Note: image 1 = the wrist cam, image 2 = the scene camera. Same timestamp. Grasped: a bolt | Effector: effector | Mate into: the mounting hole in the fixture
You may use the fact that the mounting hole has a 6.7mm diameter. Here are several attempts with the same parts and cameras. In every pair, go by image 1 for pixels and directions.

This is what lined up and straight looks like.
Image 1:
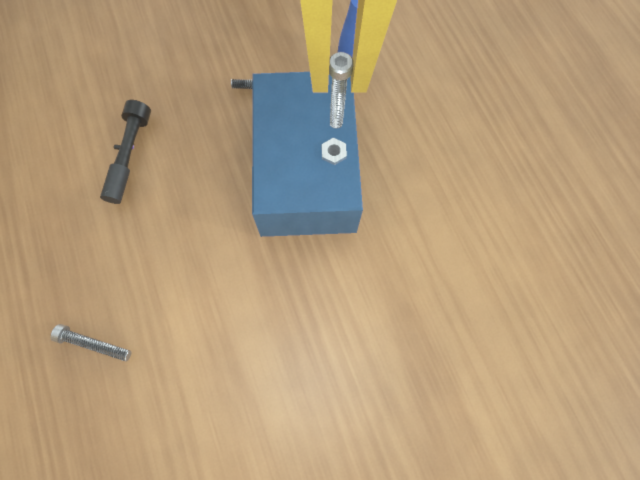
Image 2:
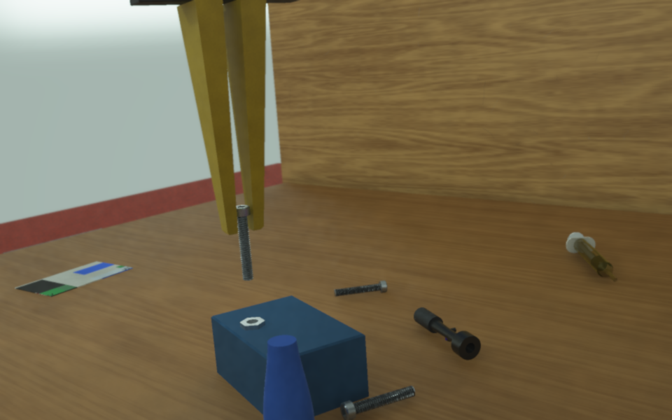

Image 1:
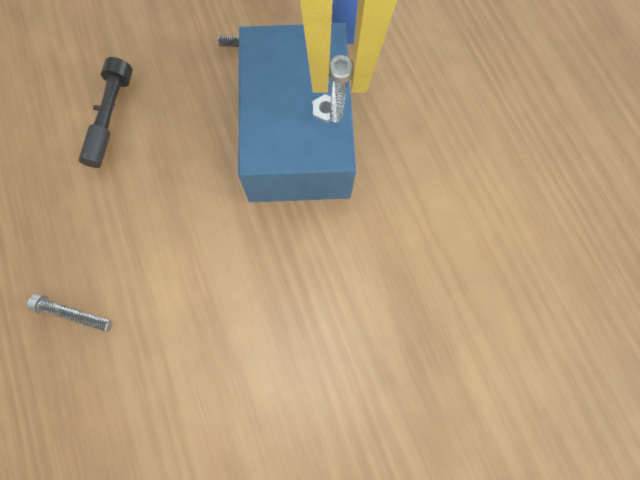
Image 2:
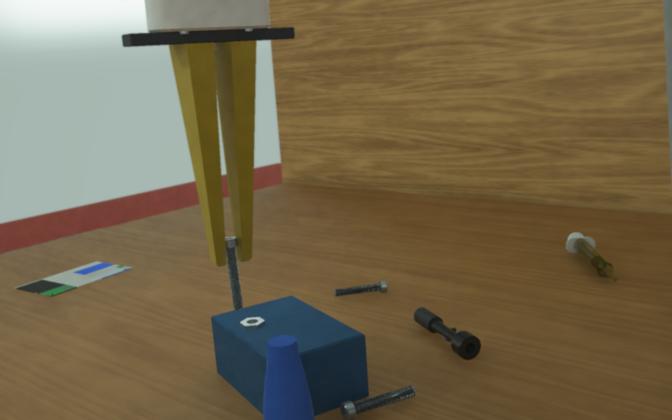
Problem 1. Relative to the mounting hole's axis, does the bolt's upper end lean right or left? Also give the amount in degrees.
0 degrees
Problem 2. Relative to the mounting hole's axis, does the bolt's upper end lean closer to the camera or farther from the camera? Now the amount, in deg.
closer, 5 degrees
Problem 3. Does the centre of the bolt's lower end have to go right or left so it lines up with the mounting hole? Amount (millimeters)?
left, 4.9 mm
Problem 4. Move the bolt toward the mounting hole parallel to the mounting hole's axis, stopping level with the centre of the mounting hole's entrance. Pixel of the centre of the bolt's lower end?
[335, 123]

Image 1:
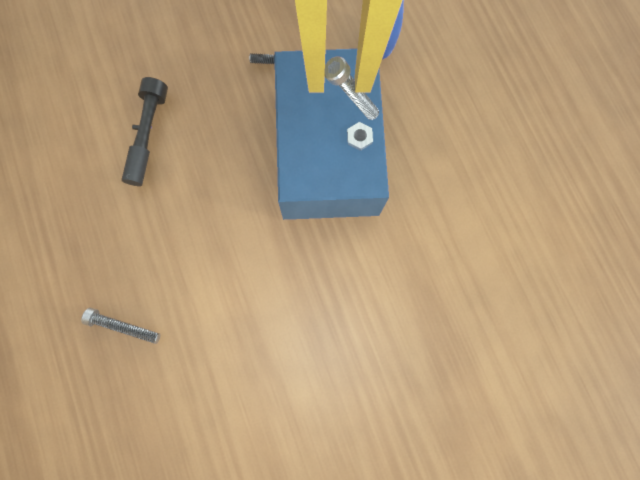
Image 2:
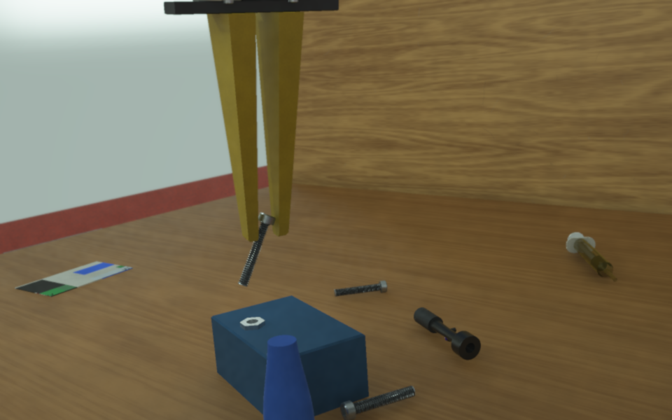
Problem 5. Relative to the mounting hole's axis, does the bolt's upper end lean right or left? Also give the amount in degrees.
left, 26 degrees
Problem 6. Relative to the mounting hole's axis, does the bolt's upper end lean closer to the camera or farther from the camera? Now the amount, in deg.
closer, 8 degrees
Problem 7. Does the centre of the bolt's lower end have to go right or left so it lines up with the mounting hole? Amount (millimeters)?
left, 3.3 mm
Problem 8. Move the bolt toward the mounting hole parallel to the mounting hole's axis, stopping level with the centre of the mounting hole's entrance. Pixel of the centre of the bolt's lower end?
[367, 134]

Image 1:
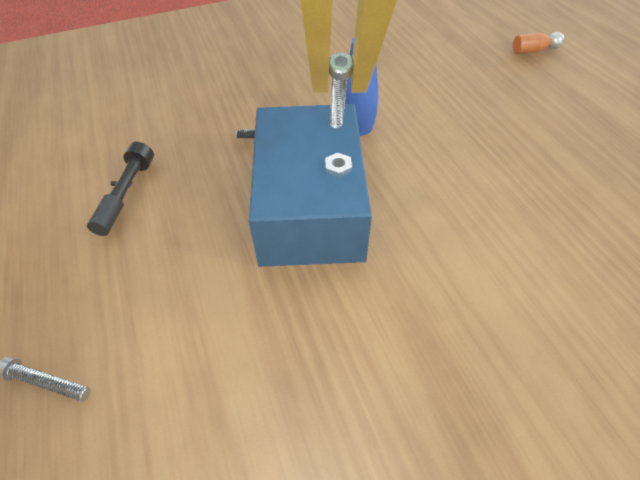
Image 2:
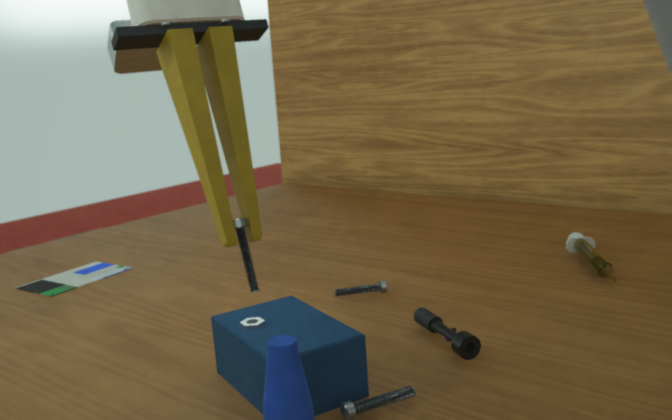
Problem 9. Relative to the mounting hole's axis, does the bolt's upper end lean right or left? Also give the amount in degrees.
right, 2 degrees
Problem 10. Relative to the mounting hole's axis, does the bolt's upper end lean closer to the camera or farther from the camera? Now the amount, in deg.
closer, 20 degrees
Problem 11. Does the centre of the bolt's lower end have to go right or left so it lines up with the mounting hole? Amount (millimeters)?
right, 1.5 mm
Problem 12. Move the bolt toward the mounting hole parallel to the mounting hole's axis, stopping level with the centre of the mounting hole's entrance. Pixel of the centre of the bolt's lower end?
[335, 154]

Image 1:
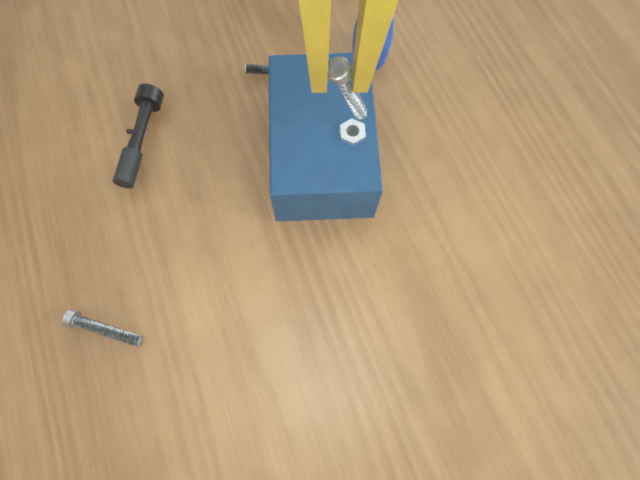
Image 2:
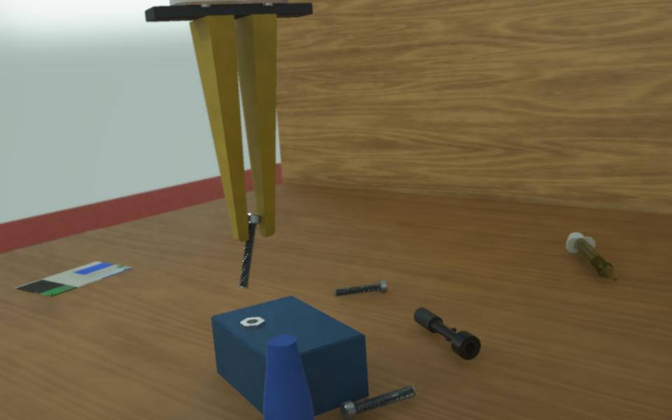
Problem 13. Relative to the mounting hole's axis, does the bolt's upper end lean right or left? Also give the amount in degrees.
left, 16 degrees
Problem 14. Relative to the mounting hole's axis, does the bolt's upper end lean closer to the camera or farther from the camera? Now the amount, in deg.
closer, 12 degrees
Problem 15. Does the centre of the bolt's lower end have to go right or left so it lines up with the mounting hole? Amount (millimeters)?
left, 2.6 mm
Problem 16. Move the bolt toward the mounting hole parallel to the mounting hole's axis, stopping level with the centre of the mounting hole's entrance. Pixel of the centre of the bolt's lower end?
[357, 136]
